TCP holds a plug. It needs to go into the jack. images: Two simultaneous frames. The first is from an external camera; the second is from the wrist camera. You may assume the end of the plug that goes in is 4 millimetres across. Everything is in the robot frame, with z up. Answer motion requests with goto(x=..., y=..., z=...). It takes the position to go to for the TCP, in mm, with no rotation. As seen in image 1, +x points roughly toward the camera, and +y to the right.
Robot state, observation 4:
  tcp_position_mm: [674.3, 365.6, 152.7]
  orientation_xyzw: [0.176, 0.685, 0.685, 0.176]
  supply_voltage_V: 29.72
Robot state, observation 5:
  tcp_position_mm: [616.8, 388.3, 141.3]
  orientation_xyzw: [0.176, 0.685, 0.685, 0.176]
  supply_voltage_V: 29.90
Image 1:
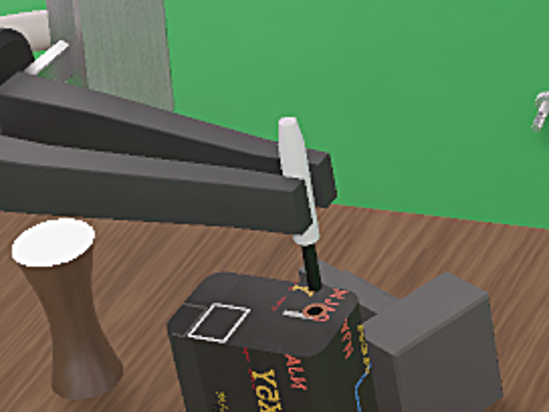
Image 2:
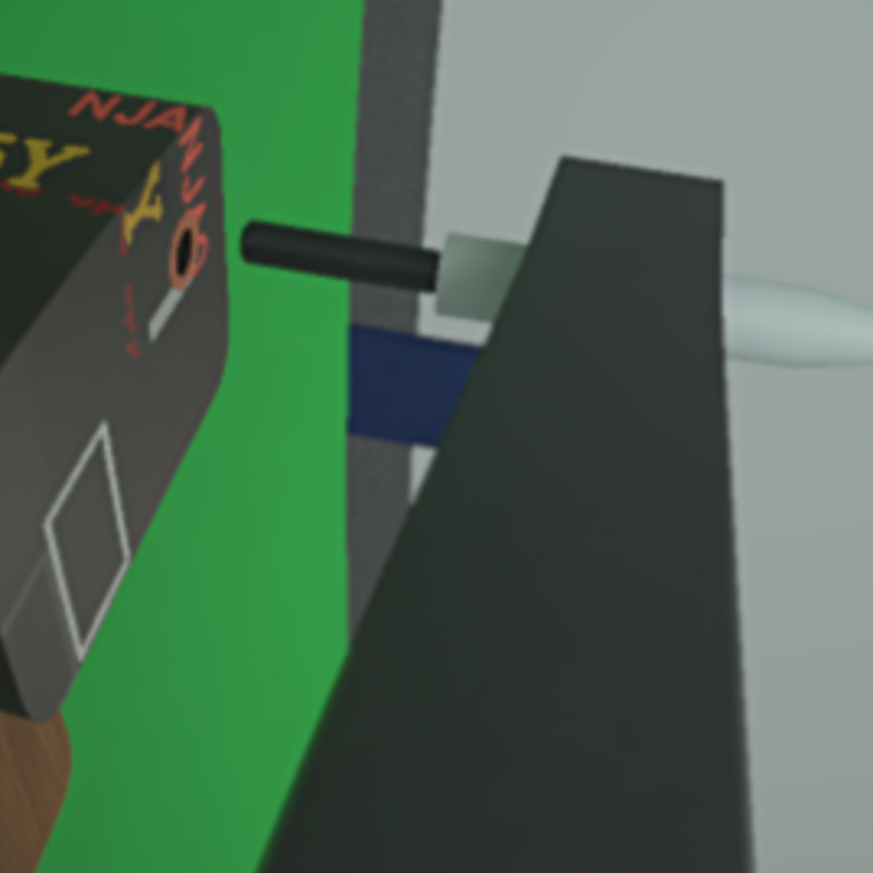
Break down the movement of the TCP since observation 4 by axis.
[-57.5, 22.7, -11.4]
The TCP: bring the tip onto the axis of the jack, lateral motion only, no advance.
goto(x=619.0, y=387.2, z=141.3)
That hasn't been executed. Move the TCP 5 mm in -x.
goto(x=611.8, y=388.3, z=141.3)
